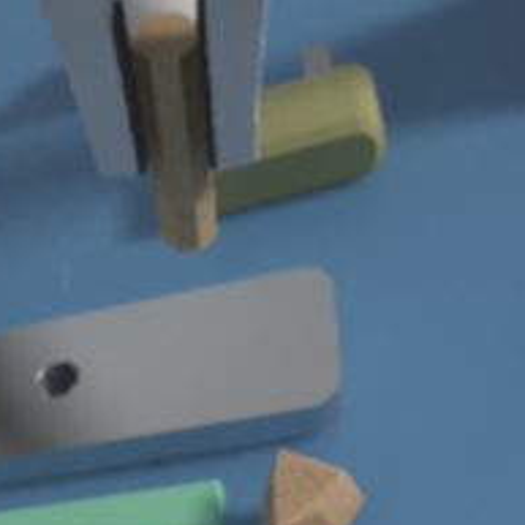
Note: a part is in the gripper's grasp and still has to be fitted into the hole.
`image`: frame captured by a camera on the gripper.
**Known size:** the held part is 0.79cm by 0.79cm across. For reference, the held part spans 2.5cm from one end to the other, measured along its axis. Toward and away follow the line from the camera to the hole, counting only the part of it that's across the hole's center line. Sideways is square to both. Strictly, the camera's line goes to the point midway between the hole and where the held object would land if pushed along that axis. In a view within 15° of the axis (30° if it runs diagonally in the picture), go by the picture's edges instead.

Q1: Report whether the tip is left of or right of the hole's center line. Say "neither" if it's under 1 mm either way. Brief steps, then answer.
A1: Tip at (189, 230), hole at (58, 378)
Gap along the axis ≈ 34.4 mm
Pushed straight in, it lands at (238, 390)
Its miss has a component of 156.6 px right
Scale that way ≈ 4.93 px/mm
Offset = 156.6 / 4.93 = 31.8 mm
Answer: Right

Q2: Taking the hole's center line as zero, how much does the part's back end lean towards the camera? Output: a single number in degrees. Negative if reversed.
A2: 5

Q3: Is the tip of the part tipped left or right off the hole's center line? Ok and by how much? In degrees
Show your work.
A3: Tip at (189, 230)
20 mm back along its center line: (170, 81)
If it were straight, that would be at (142, 83)
The difference has a component of 24.4 px right
At about 8.38 px/mm, that's 24.4 / 8.38 = 2.9 mm
Its back end leans asin(2.9 / 20) = 8° that way, so its tip points left
Answer: 8° left

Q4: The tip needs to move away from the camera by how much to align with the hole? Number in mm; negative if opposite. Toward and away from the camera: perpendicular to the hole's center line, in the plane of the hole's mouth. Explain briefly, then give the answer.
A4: Tip at (189, 230), hole at (58, 378)
Gap along the axis ≈ 34.4 mm
Pushed straight in, it lands at (238, 390)
Its miss has a component of 94.1 px closer to the camera
Scale that way ≈ 3.68 px/mm
Offset = 94.1 / 3.68 = 25.6 mm
Answer: 25.6
